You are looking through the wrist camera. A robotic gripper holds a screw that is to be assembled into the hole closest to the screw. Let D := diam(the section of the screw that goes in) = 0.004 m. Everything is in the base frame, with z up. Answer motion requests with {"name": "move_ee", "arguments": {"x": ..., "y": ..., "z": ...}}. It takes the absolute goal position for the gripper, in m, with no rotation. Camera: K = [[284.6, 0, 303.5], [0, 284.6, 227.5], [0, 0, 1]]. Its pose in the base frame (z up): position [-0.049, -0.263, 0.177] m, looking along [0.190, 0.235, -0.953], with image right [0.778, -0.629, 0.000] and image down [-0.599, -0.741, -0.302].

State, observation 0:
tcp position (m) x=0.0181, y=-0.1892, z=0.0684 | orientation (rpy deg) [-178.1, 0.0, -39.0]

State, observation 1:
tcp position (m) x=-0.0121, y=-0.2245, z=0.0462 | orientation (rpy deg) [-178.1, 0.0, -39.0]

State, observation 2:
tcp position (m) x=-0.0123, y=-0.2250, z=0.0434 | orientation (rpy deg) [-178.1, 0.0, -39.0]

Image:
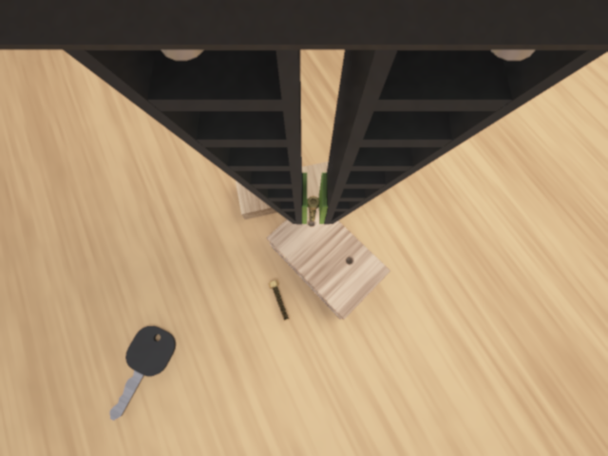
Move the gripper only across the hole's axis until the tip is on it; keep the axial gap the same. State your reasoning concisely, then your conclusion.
Now at x=-0.0123, y=-0.2250, z=0.0434
Move by x=0.0000, y=0.0001, z=0.0000
x: -0.0123 + 0.0000 = -0.0123
y: -0.2250 + 0.0001 = -0.2249
z: 0.0434 + 0.0000 = 0.0434
Answer: {"name": "move_ee", "arguments": {"x": -0.0123, "y": -0.2249, "z": 0.0434}}
